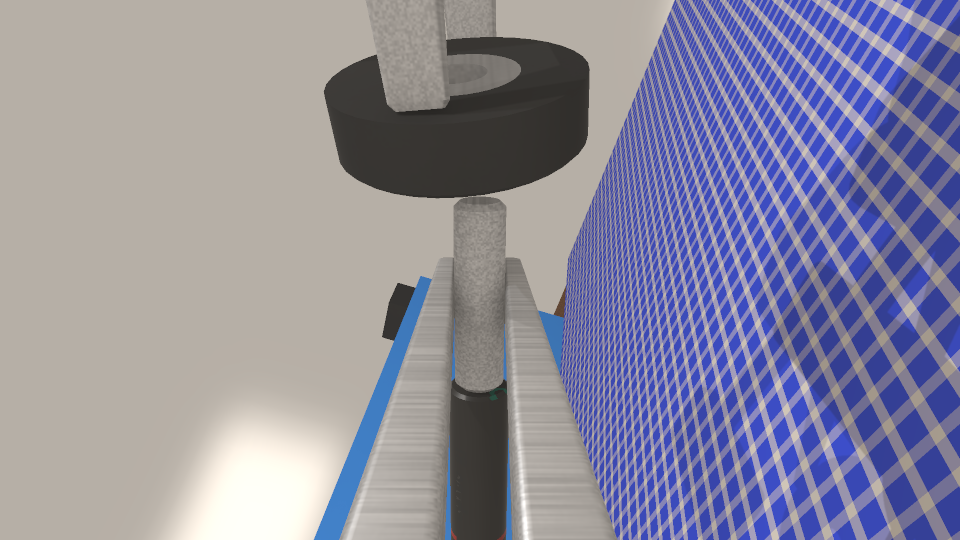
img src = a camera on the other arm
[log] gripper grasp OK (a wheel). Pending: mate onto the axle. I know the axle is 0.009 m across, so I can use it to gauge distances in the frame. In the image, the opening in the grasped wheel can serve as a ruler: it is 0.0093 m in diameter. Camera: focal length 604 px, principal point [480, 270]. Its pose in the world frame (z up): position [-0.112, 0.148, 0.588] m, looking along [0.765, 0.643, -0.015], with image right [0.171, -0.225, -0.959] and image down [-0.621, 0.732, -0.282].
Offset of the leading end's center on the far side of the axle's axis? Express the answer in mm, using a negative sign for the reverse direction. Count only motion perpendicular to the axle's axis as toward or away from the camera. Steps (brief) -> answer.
Leading end at [462, 140], axle at [479, 200]
Gap along the axis ≈ 10.4 mm
Pushed straight on, it lands at [463, 205]
Its miss has a component of 5.2 px toward the camera
Scale that way ≈ 1.22 px/mm
Offset = 5.2 / 1.22 = 4.3 mm
Answer: -4.3
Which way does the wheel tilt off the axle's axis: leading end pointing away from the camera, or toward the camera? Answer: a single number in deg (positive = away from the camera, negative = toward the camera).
17
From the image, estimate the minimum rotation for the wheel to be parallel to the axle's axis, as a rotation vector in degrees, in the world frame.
[1, 6, 17]
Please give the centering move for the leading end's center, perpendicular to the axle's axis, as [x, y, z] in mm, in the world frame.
[4.4, 1.1, -2.3]
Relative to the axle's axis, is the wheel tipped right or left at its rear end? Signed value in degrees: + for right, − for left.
-5
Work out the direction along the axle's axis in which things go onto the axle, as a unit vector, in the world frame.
[-0.36, 0.89, -0.27]
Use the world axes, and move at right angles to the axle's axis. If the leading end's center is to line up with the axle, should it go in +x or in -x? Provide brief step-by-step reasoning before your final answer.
Move right ≈ 2.8 mm, along [0.18, -0.22, -0.96]
Move away from the camera ≈ 4.3 mm, along [0.92, 0.39, 0.09]
x: 2.8 × 0.18 + 4.3 × 0.92 = 4.5 mm
Answer: +x
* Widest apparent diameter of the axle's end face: 41 px
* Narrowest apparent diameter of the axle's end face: 8 px
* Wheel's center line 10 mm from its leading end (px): [456, 77]
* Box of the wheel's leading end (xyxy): [339, 97, 587, 201]
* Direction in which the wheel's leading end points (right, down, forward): [0.08, 0.81, 0.58]
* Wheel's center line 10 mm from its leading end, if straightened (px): [462, 74]
